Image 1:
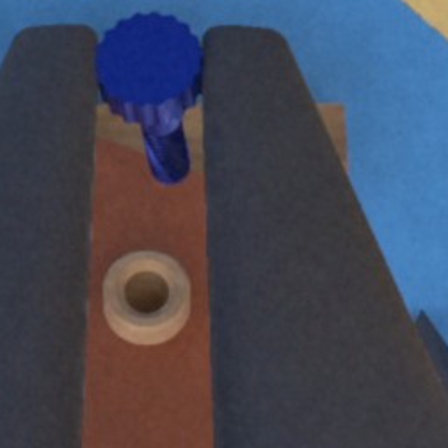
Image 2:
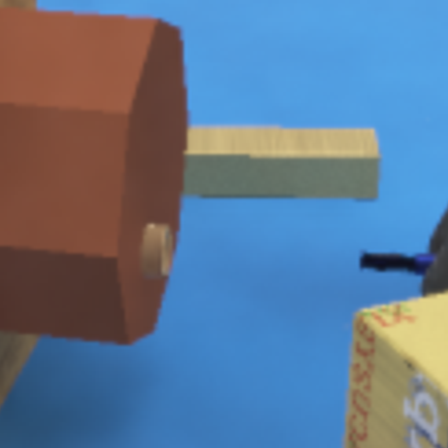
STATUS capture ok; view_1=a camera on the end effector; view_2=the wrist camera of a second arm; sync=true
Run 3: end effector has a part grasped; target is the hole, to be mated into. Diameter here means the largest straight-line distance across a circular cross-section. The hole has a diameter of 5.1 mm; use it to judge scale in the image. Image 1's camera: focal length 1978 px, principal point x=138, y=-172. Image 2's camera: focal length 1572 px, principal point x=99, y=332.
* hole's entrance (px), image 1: x=146, y=288
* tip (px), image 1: x=170, y=167
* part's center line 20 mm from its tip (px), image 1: x=148, y=59
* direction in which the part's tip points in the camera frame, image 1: [0.11, 0.60, 0.79]
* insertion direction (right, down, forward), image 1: [0.02, 0.60, 0.80]
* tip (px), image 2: x=360, y=260
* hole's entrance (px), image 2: x=167, y=252
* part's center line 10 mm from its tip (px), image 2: x=417, y=264
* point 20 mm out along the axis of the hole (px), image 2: x=273, y=263
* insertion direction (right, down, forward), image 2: [-0.97, -0.11, 0.21]
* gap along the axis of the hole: 35.9 mm
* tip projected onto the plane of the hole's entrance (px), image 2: x=164, y=241
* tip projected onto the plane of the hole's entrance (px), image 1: x=172, y=320

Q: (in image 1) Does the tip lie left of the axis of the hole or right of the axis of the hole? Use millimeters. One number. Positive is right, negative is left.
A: 2.8

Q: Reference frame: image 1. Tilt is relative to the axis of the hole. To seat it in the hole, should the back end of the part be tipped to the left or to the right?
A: right

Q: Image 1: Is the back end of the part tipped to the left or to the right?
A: left

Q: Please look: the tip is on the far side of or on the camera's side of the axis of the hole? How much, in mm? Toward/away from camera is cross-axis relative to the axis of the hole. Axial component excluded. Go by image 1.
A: camera's side, 3.8 mm
